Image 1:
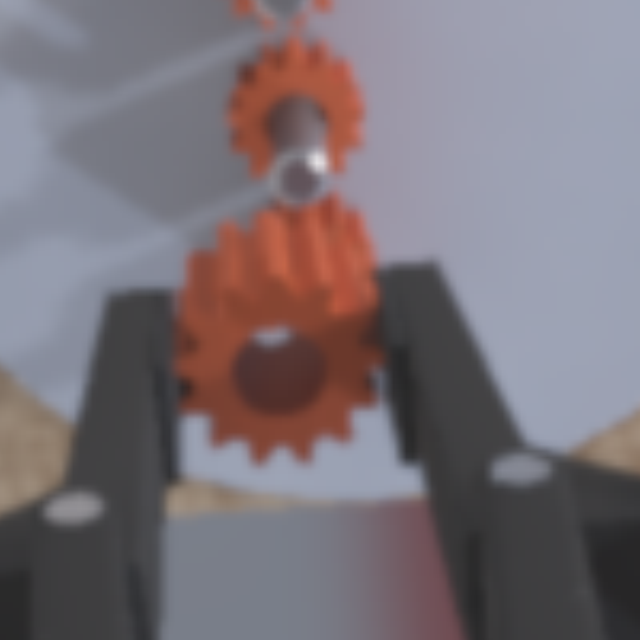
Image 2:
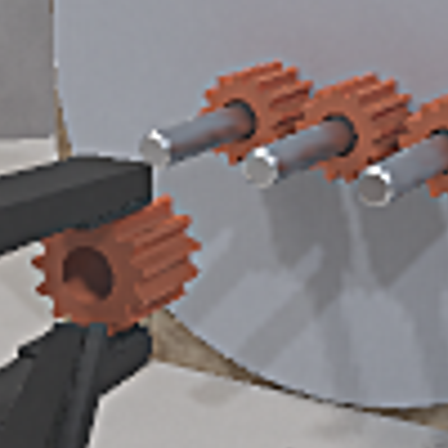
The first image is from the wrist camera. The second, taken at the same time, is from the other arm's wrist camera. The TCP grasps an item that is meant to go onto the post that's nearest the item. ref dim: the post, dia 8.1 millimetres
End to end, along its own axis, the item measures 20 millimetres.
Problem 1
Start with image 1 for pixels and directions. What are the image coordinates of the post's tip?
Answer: (299, 180)

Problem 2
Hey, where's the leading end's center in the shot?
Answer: (271, 300)

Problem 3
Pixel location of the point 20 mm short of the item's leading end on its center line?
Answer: (279, 372)

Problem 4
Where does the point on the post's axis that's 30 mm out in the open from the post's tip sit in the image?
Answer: (302, 239)

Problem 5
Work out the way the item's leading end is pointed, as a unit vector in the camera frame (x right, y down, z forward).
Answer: [0.03, -0.35, 0.93]

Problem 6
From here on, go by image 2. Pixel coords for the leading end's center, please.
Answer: (146, 247)

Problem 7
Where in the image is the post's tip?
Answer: (258, 169)

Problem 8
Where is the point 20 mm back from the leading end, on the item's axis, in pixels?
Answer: (87, 275)

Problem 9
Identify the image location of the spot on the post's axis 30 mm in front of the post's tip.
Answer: (179, 203)

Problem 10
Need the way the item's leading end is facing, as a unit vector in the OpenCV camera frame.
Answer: [0.41, -0.27, 0.87]

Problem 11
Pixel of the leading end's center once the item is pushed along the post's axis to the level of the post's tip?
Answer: (269, 190)

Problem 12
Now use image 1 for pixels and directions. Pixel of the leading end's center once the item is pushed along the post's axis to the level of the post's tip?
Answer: (271, 201)

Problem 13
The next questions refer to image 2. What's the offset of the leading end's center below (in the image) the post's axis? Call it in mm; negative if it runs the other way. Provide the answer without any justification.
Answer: +5

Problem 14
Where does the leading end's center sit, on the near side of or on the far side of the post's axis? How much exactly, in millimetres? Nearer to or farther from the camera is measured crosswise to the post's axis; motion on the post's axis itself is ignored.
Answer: 0 mm

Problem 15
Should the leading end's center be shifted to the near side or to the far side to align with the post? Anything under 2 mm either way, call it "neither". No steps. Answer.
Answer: neither

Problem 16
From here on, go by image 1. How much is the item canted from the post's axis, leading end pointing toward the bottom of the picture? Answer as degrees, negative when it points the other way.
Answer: -4

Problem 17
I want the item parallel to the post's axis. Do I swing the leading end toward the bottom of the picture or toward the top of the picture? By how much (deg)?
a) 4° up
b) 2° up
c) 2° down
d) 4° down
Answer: d
